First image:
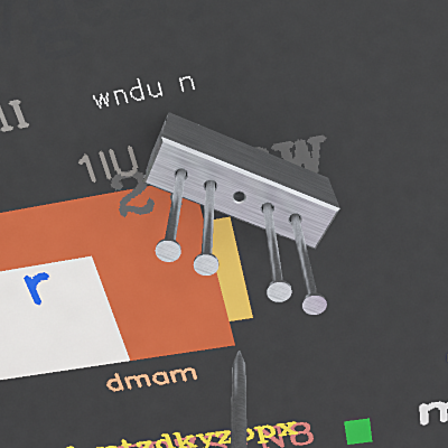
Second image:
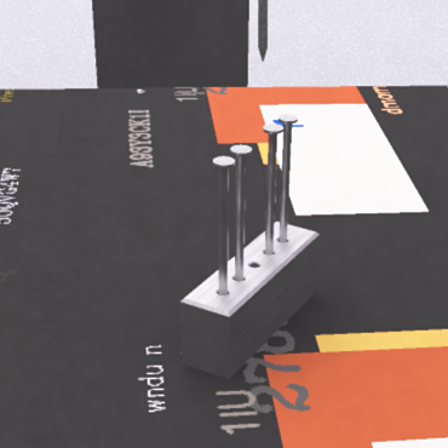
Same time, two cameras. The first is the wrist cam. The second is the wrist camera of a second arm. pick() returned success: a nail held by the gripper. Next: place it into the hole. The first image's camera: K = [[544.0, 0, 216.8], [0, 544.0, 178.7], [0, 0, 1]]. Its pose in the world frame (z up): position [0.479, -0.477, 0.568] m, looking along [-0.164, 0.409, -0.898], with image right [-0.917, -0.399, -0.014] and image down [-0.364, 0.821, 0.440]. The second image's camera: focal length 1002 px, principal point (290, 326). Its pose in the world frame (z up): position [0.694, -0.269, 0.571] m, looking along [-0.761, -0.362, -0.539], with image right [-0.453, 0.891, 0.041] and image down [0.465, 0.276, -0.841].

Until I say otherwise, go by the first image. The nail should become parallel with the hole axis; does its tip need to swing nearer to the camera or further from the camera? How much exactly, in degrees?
Nearer, 2°

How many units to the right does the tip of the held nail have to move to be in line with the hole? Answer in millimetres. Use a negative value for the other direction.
1.6

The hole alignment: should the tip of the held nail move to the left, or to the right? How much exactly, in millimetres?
Right, 1.6 mm

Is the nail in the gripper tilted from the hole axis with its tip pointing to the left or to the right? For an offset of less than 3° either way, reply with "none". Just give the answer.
none

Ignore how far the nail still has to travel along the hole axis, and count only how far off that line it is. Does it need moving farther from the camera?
No.

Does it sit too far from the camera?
Yes.
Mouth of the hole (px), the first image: (239, 197)
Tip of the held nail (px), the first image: (239, 351)
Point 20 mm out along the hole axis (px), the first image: (240, 229)
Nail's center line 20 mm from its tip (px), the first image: (238, 429)
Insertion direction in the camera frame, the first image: [0.01, -0.44, 0.90]
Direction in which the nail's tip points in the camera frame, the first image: [0.04, -0.42, 0.91]
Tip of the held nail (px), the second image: (262, 61)
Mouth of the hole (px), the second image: (254, 264)
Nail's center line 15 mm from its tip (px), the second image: (262, 9)
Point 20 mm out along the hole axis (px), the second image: (255, 208)
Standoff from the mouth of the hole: 67.7 mm
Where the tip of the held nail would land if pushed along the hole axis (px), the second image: (257, 266)
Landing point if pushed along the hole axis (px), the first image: (234, 200)

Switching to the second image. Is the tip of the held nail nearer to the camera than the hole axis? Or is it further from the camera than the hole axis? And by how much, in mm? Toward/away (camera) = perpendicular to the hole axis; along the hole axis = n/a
Nearer, 1.6 mm

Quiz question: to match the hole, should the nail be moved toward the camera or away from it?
Away from it
